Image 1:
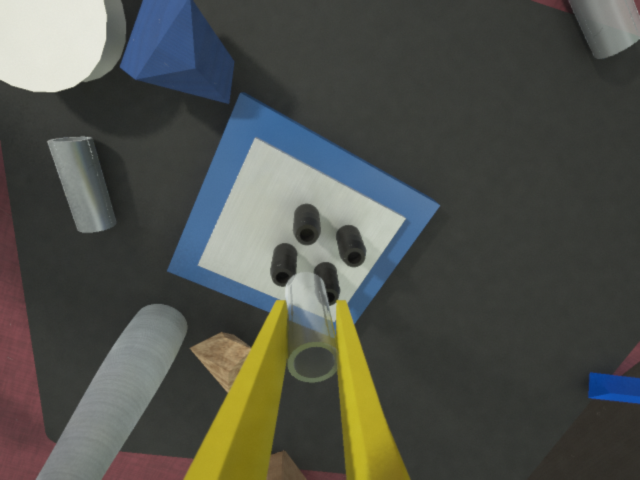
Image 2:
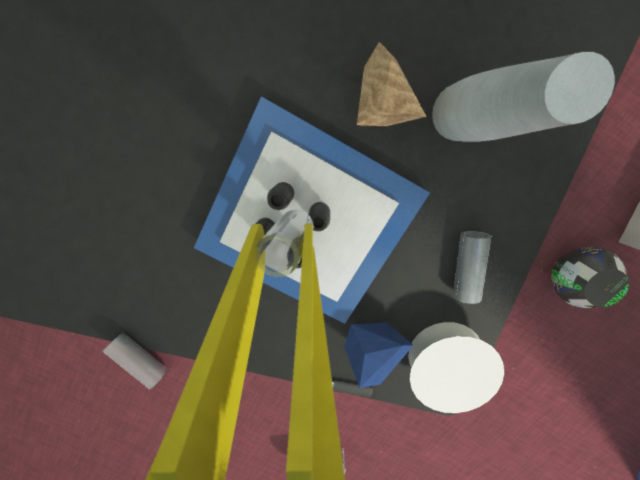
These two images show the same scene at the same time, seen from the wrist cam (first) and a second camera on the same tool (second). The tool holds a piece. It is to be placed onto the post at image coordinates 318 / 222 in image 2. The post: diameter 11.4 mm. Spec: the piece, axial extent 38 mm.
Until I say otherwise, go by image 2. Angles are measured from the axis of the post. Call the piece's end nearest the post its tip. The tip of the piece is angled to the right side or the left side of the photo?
It is angled to the right side.

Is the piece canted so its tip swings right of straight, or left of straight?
Right

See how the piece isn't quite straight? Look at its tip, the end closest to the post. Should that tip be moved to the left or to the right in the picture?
Left

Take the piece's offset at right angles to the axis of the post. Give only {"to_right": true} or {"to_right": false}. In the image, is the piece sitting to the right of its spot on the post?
{"to_right": false}

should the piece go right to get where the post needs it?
yes

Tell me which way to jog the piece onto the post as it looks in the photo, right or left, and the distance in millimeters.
Right, 9.3 millimeters
